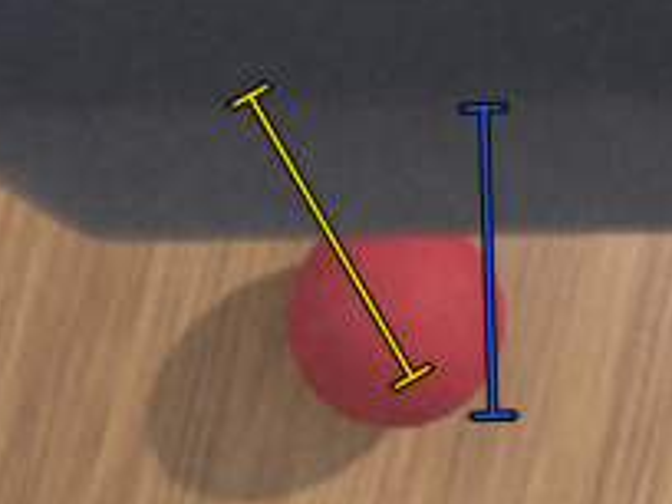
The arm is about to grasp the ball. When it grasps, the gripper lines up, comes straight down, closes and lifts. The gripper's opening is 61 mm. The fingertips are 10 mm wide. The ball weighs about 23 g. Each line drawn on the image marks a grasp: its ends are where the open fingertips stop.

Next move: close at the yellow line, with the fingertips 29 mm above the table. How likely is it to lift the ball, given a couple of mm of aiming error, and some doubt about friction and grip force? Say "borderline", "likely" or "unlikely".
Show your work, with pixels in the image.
Open fingertips: (250, 95) and (412, 377)
Way in: a finger hits the ball at (440, 369).
Answer: unlikely
